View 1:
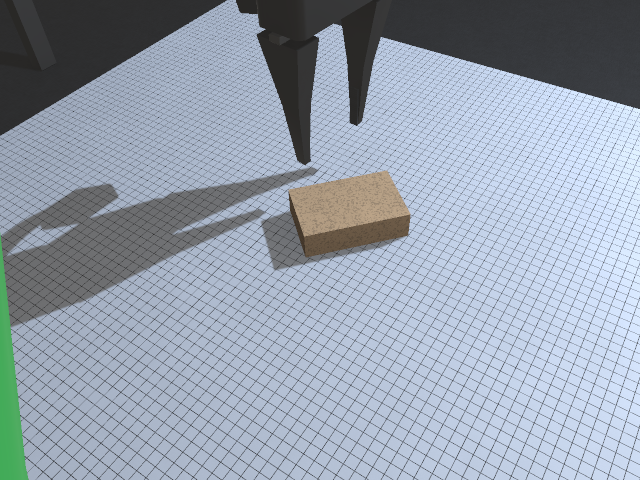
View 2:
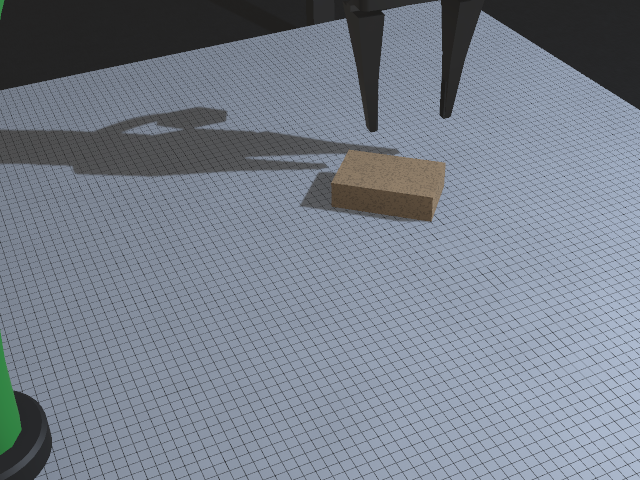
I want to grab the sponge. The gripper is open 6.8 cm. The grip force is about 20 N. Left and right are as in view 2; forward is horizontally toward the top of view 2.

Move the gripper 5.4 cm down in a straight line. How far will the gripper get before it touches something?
About 4.3 cm
